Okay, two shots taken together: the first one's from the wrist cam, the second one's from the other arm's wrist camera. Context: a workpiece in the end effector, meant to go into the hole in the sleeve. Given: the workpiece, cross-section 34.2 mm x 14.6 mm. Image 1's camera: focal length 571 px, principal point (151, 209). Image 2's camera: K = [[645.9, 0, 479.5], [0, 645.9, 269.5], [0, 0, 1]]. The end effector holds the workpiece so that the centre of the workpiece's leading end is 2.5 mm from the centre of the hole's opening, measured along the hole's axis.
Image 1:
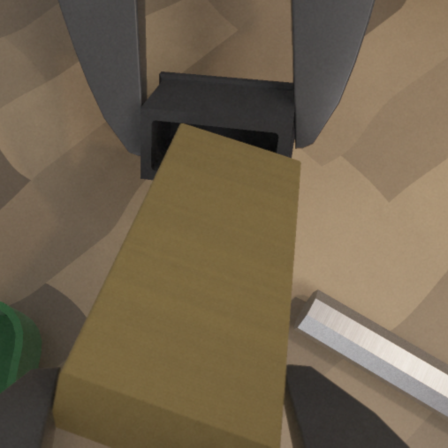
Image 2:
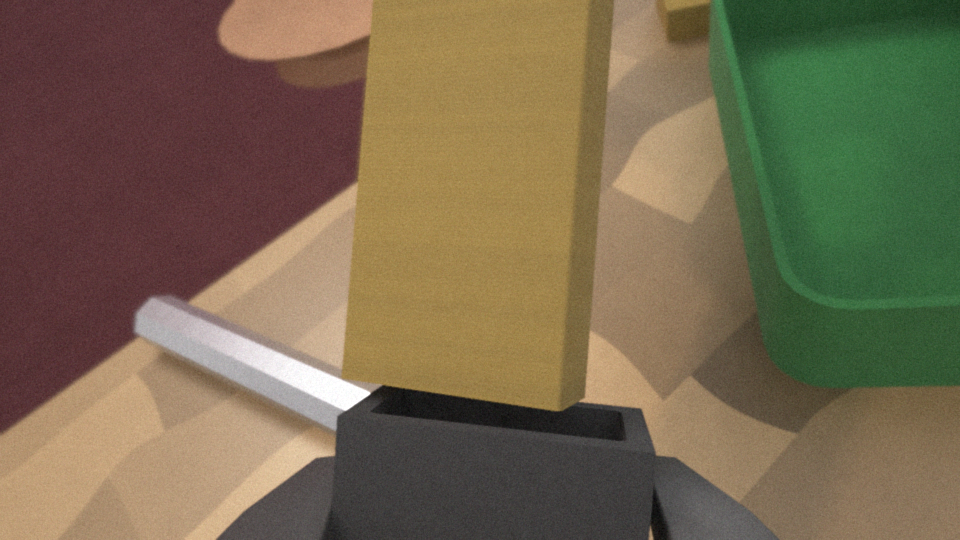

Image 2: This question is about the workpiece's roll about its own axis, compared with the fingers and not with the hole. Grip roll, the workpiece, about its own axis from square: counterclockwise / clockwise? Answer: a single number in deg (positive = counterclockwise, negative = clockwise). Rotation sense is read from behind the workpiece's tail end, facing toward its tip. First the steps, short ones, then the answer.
Across its tip, its midline runs from (365, 373) to (574, 403)
Square in the fingers, that would run from (353, 376) to (577, 399)
So it's rolled about 15° clockwise
Final answer: -15
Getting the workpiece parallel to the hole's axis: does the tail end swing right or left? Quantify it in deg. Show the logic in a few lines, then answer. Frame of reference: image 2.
Tip at (462, 387)
50 mm back along its center line: (488, 58)
If it were straight, that would be at (485, 50)
The difference has a component of 3.6 px right
At about 6.7 px/mm, that's 3.6 / 6.7 = 0.5 mm
Its tail end leans asin(0.5 / 50) = 1° that way, so its tip points left
Final answer: 1 degree left
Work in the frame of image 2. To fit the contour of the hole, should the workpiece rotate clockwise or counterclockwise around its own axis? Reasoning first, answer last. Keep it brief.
Across its tip, its midline runs from (365, 373) to (574, 403)
Matched to the hole, that would run from (354, 376) to (577, 399)
So it's rolled about 13° clockwise
Final answer: counterclockwise
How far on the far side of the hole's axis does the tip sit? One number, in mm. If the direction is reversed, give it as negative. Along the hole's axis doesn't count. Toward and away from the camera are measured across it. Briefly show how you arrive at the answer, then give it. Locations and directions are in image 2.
Image 2: tip at (462, 387), hole at (501, 411)
Image 1: tip at (232, 164), hole at (212, 152)
Let g be the gap along the axis, d the offset away from image 2's camera, and s the offset to the right in image 2
s ≈ -5.9 mm
In image 2 it looks 3.1 mm out along the axis: 0.97 g + 0.26 d + 0.01 s = 3.1
In image 1 it looks 1.0 mm out along the axis: 0.42 g + 0.83 d + 0.37 s = 1.0
Solving: g = 2.6 mm, d = 2.5 mm
Final answer: 2.5
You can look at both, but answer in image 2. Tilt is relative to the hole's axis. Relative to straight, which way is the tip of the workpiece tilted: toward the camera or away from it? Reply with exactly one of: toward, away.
toward
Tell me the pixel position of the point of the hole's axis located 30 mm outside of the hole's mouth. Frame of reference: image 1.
(192, 202)
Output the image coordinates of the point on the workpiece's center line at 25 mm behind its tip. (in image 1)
(219, 214)
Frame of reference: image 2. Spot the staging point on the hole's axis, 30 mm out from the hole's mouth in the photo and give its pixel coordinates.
(515, 206)
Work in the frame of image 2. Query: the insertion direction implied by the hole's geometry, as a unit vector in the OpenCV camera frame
[-0.07, 1.00, 0.05]
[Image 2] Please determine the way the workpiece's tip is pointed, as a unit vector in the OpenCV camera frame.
[-0.08, 1.00, -0.03]
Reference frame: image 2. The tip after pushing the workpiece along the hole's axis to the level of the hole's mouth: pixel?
(461, 404)
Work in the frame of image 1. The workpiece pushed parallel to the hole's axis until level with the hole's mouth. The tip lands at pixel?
(233, 160)
